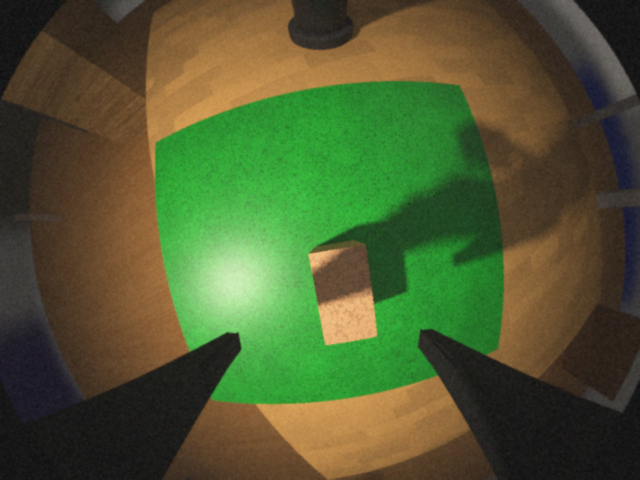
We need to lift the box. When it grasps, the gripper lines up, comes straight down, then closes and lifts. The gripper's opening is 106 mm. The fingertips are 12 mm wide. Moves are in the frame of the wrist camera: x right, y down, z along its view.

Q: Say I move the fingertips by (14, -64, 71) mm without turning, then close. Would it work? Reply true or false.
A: false
